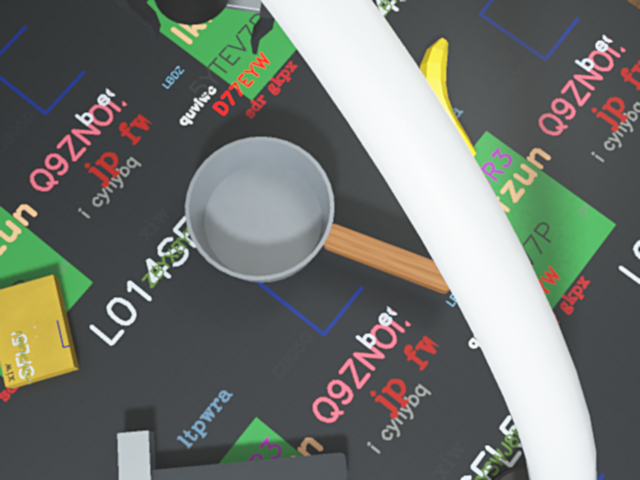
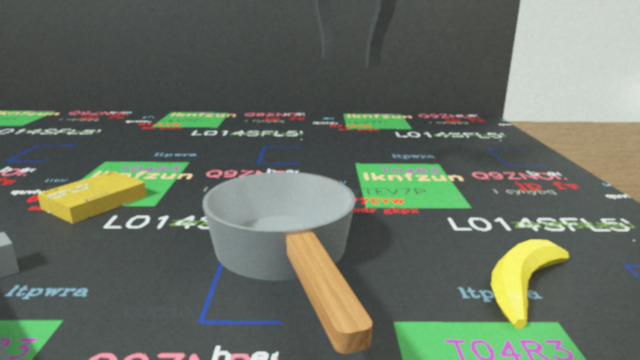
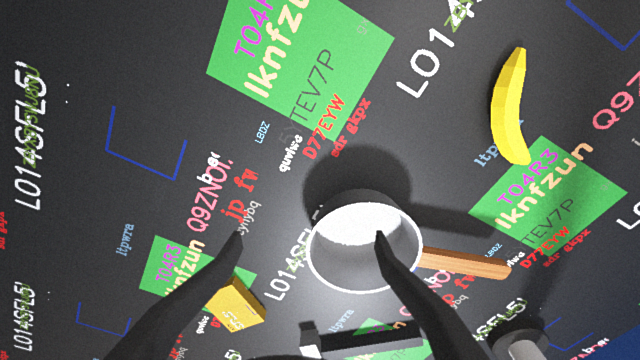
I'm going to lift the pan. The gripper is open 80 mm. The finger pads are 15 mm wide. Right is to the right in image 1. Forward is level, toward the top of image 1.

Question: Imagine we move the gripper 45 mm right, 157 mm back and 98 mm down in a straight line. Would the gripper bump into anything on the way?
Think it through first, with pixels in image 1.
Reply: Path of the gripper's tip: (206, 39) to (266, 250)
Height above the table: 157 mm to 59 mm
Nothing is in the way.
Answer: No
